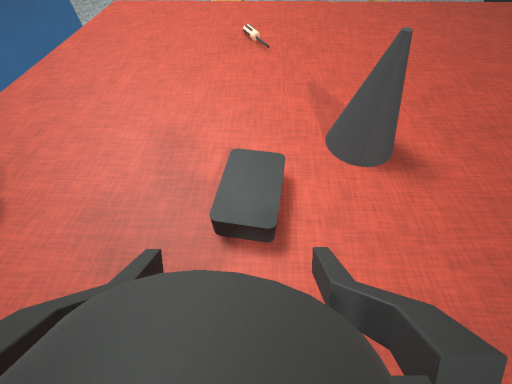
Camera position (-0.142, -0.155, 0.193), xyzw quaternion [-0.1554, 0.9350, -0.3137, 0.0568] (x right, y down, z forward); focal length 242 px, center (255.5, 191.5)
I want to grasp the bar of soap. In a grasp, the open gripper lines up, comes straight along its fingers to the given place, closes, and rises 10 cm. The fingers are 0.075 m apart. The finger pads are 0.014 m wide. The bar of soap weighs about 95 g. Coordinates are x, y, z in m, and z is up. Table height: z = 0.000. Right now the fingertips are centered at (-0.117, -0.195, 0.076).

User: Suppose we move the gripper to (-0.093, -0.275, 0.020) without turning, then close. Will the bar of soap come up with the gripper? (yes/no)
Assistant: yes

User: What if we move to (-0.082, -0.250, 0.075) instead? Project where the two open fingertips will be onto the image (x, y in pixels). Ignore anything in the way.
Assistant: (161, 169) and (274, 167)

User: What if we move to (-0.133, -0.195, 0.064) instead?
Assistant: (195, 279) and (338, 277)
